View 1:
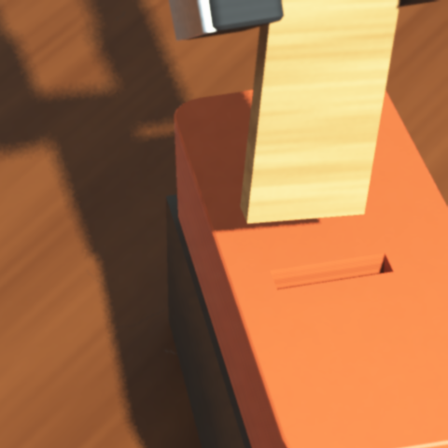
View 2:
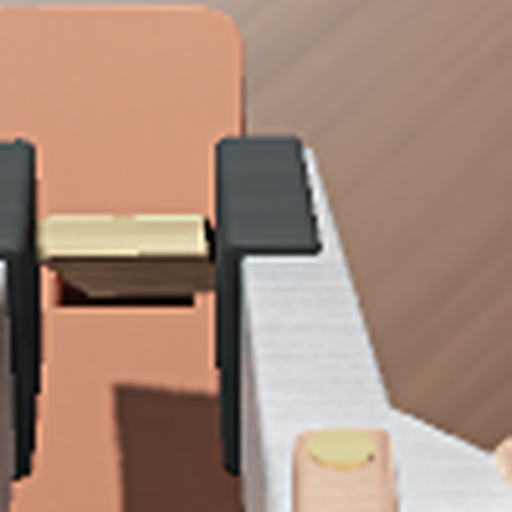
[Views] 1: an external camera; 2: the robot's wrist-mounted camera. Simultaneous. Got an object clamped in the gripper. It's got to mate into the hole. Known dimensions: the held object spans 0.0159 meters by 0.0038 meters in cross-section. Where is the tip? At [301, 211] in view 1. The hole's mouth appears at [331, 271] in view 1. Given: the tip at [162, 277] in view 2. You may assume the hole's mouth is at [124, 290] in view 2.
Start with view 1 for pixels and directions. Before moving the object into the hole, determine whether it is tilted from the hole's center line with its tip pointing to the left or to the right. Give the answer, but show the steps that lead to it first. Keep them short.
Tip at [301, 211]
30 mm back along its center line: [329, 11]
If it were straight, that would be at [305, 16]
The difference has a component of 23.5 px to the right
At about 8.37 px/mm, that's 23.5 / 8.37 = 2.8 mm
Its back end leans asin(2.8 / 30) = 5° that way, so its tip points to the left
Final answer: left

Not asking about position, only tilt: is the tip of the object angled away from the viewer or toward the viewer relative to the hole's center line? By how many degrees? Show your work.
If it were straight, the object would be seen about 52° from end-on
It's seen about 55° from end-on
Its back end leans 55 - 52 = 3° away from the viewer, so its tip points toward the viewer
Final answer: 3° toward

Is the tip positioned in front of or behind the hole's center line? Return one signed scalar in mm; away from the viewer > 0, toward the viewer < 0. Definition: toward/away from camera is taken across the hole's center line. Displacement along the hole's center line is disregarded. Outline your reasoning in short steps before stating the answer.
Tip at [301, 211], hole at [331, 271]
Gap along the axis ≈ 11.4 mm
Pushed straight in, it lands at [300, 276]
Its miss has a component of 6.5 px toward the viewer
Scale that way ≈ 4.74 px/mm
Offset = 6.5 / 4.74 = 1.4 mm
Final answer: -1.4
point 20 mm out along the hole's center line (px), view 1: [335, 153]
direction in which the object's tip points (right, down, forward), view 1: [-0.02, 0.78, 0.62]
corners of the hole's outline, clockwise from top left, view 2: [55, 272], [194, 273], [194, 308], [54, 307]
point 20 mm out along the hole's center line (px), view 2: [121, 269]
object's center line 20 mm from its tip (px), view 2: [142, 259]
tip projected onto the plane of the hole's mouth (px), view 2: [162, 289]
